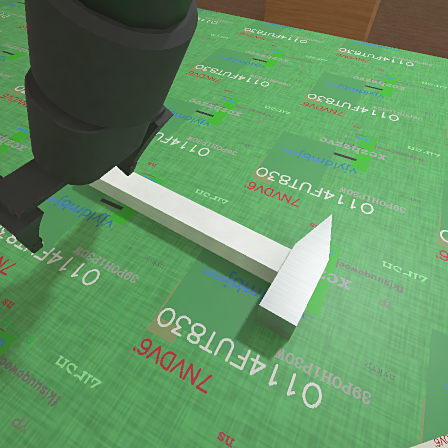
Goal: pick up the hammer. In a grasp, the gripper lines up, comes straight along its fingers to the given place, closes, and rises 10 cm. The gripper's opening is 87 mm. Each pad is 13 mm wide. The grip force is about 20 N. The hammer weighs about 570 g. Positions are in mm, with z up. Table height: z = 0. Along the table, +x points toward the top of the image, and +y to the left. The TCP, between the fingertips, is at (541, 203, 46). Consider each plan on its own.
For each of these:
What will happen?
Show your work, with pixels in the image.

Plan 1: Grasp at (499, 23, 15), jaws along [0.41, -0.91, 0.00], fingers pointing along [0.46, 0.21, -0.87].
Open fingertips: (260, 290) and (352, 252)
Their height above the table: 15 mm
Way in: a finger hits the hammer at (272, 302).
Answer: A finger hits the hammer on the way in.

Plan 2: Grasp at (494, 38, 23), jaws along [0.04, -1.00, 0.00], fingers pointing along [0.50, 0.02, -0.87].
Open fingertips: (235, 271) and (348, 268)
Their height above the table: 23 mm
Way in: clear.
The fingers overlap it by 9 mm from their tips.
Width at the pads: 44 mm
Once gripped, the pads press on it about 20° from head-on.
Weight: about 570 g
Center of mass: (282, 268)
That's more twist than the pads can resist.
Answer: It swings in the fingers, since they grip too far from its center of mass.
